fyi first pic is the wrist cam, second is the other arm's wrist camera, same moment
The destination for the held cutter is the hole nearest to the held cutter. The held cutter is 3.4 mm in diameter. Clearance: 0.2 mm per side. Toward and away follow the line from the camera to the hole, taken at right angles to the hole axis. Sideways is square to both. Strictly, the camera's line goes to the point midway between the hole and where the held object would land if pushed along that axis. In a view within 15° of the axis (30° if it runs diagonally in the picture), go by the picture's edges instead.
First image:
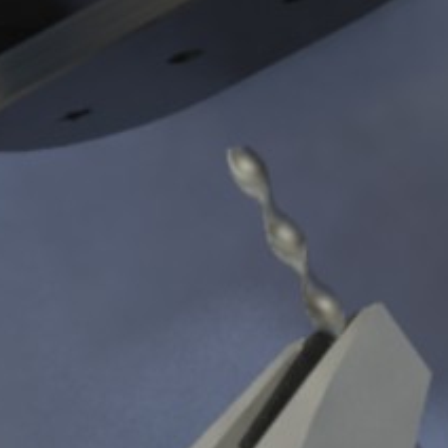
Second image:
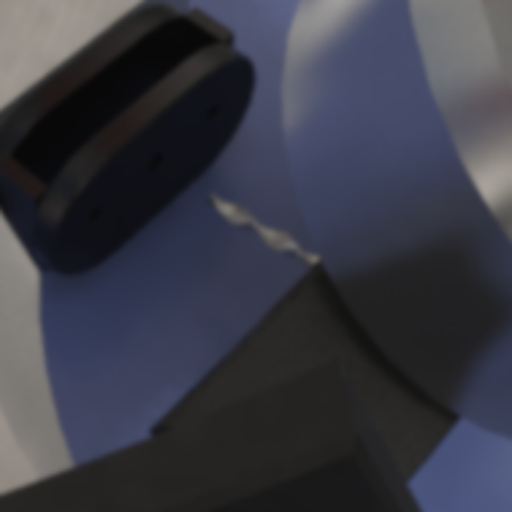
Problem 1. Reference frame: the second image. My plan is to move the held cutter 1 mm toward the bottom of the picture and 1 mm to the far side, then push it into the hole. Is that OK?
Not yet. That move goes the wrong way. Swing the held cutter's back end 5.2 degrees toward the bottom of the picture and 2.5 degrees to the near side, pivoting on its leading end. Shift the held cutter 1 mm toward the bottom of the picture and 1 mm to the near side. Then slide it straight in.

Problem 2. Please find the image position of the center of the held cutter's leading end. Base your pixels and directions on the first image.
(237, 149)

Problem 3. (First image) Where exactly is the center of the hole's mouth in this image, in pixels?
(185, 56)

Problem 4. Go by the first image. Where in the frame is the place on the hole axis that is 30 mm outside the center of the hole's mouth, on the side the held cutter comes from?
(292, 307)

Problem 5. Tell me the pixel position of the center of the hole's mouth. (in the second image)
(155, 161)

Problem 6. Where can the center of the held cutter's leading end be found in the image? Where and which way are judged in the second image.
(210, 198)

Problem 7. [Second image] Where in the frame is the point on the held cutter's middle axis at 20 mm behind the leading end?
(309, 259)

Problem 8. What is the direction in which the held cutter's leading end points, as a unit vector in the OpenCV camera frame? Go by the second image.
[-0.80, -0.44, 0.41]

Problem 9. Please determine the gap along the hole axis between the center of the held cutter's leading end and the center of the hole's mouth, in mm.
12 mm

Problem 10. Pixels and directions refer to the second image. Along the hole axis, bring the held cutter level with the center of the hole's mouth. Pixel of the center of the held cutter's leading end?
(159, 160)

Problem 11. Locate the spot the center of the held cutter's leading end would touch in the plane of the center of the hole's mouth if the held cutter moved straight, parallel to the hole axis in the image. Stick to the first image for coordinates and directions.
(196, 53)

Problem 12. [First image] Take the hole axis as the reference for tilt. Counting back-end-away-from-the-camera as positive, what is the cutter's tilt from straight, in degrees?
-3.3 degrees

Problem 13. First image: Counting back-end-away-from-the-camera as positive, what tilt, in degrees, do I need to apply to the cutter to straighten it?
3.3 degrees
